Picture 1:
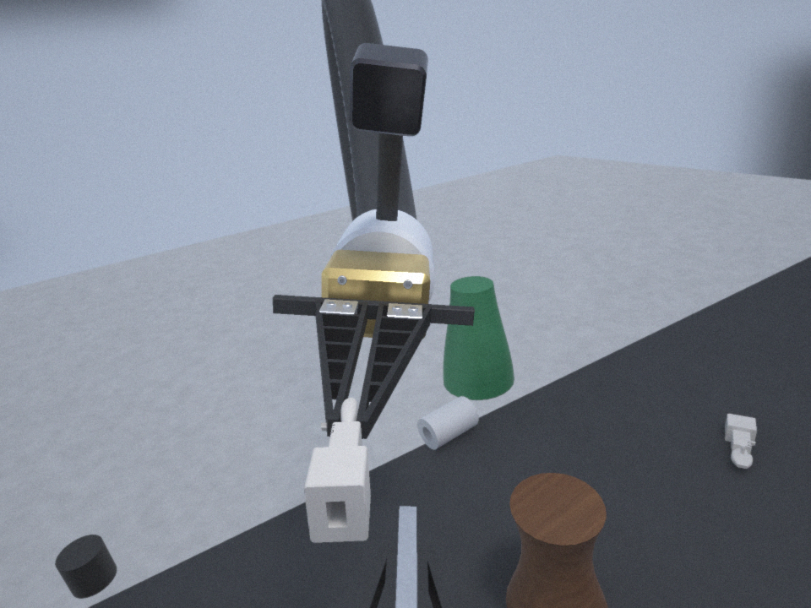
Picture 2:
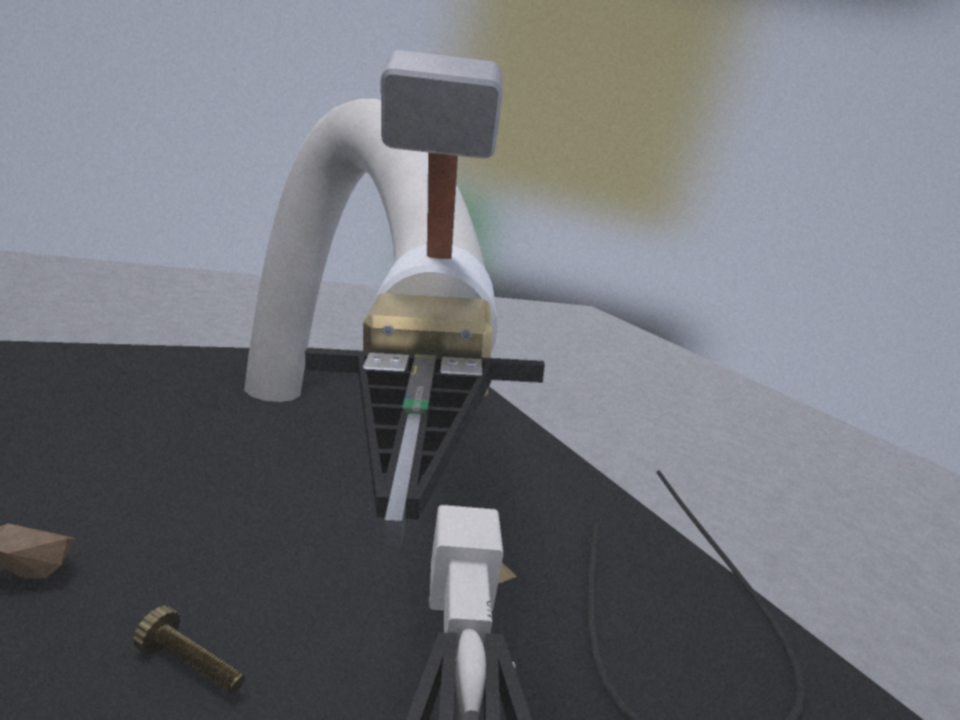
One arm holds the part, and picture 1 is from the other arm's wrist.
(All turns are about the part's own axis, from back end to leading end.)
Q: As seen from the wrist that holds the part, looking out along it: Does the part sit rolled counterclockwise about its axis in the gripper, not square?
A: no

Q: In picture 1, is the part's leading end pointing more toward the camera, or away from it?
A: toward
